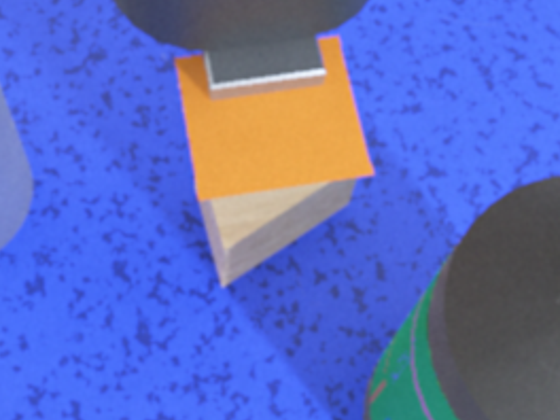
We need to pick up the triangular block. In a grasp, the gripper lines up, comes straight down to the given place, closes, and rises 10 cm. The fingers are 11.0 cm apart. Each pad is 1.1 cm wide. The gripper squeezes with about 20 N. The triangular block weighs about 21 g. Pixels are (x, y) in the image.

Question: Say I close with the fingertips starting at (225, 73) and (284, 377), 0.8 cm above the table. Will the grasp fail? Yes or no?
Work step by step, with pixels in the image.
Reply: Way in: clear.
The fingers overlap it by 3.0 cm from their tips.
Width at the pads: 3.2 cm
Once gripped, the pads press on it about 20° from head-on.
Weight: about 21 g
Center of mass: (258, 205), 0.1 cm horizontally from the middle of where it's gripped
The pads can hold that.
Answer: No
